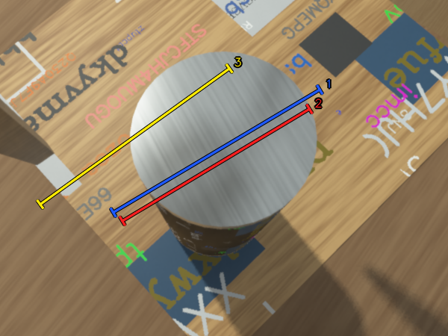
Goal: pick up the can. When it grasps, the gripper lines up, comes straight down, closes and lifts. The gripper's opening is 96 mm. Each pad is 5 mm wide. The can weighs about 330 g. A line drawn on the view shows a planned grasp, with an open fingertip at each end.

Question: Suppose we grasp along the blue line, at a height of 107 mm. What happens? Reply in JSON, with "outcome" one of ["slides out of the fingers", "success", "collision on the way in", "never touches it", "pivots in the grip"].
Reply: {"outcome": "success"}
